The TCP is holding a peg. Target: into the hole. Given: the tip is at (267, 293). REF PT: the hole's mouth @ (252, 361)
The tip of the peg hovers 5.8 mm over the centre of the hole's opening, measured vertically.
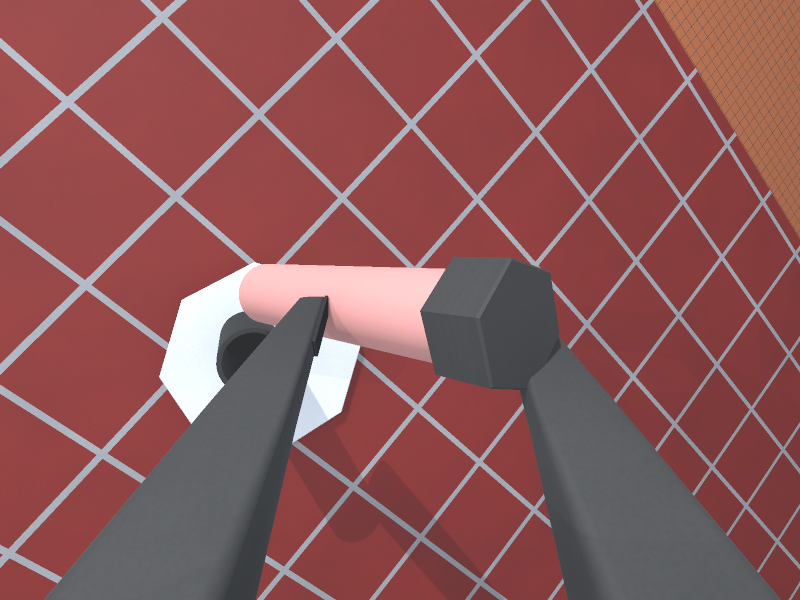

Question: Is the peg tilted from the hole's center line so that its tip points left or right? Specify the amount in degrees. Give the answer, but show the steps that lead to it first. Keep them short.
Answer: Tip at (267, 293)
50 mm back along its center line: (348, 304)
If it were straight, that would be at (280, 309)
The difference has a component of 69.4 px right
At about 3.7 px/mm, that's 69.4 / 3.7 = 18.8 mm
Its tail end leans asin(18.8 / 50) = 22° that way, so its tip points left
Answer: 22 degrees left
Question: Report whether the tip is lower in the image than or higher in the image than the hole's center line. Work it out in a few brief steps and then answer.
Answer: Tip at (267, 293), hole at (252, 361)
Gap along the axis ≈ 5.8 mm
Pushed straight in, it lands at (266, 292)
Its miss has a component of 68.7 px toward the top of the picture
Scale that way ≈ 2.66 px/mm
Offset = 68.7 / 2.66 = 25.8 mm
Answer: higher
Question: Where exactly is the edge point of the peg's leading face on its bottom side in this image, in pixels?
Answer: (268, 322)
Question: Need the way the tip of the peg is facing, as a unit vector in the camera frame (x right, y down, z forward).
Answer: [-0.66, -0.07, 0.75]
